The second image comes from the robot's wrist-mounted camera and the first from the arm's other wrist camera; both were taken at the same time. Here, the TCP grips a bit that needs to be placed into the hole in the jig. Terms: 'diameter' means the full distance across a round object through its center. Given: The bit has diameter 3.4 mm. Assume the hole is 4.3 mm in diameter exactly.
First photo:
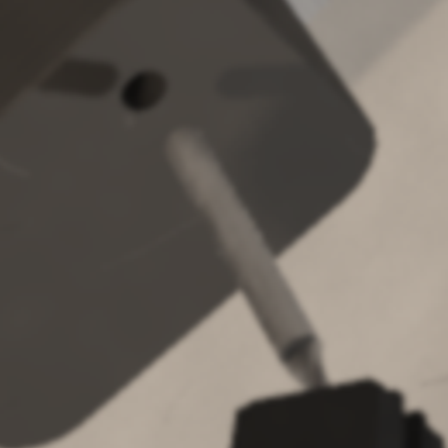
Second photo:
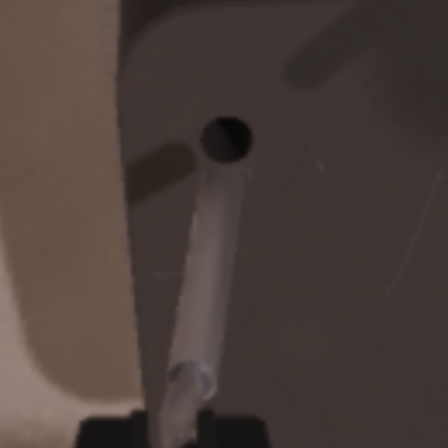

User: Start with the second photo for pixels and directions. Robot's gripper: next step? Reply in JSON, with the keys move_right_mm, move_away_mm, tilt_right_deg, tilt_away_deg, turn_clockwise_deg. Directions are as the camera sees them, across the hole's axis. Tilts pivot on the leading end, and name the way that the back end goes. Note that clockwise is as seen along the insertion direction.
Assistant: {"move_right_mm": 0.5, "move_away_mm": 0.8, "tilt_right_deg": 6, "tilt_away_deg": 0, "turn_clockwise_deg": 0}
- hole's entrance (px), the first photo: [143, 91]
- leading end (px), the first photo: [182, 141]
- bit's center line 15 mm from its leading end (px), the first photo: [248, 258]
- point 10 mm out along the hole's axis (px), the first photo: [190, 168]
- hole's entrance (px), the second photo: [226, 140]
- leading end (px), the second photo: [221, 182]
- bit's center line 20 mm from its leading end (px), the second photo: [199, 332]
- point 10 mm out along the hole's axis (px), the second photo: [229, 205]
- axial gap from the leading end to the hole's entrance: 7.7 mm
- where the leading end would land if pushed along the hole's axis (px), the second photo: [220, 132]
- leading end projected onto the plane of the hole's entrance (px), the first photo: [147, 82]

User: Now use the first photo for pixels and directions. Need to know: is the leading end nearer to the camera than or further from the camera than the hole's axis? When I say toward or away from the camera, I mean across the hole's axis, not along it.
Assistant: nearer

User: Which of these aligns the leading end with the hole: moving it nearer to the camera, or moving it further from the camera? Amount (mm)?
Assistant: 0.7 mm further
